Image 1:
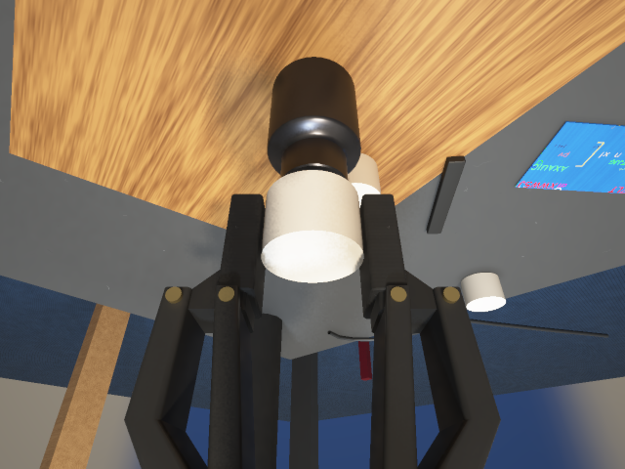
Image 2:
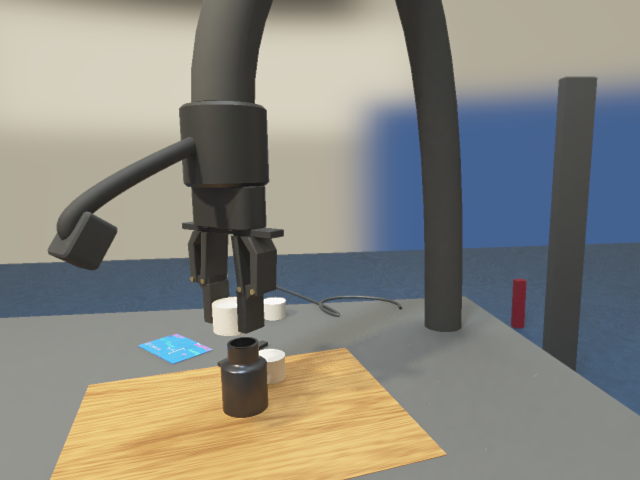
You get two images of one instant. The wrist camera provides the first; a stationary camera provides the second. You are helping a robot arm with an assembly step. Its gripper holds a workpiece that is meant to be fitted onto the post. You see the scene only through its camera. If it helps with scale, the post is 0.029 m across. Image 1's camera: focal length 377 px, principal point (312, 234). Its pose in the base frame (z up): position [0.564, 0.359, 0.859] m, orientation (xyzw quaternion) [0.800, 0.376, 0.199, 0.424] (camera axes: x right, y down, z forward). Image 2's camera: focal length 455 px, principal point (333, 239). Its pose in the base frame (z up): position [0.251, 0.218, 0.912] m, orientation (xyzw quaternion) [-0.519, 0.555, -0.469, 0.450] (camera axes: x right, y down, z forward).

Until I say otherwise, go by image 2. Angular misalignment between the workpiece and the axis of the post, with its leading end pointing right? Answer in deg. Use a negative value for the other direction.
0
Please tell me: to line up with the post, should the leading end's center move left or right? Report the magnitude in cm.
right, 0.80 cm
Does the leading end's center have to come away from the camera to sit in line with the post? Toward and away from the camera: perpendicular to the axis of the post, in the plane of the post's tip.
yes
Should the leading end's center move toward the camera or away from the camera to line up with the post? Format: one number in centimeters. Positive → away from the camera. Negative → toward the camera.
0.79
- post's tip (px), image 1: (314, 189)
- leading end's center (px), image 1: (312, 201)
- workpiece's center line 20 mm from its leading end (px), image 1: (312, 246)
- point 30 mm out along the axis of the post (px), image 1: (314, 249)
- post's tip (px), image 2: (242, 342)
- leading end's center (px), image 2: (233, 329)
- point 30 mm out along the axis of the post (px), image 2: (241, 311)
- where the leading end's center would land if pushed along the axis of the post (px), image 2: (234, 346)
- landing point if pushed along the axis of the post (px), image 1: (312, 170)
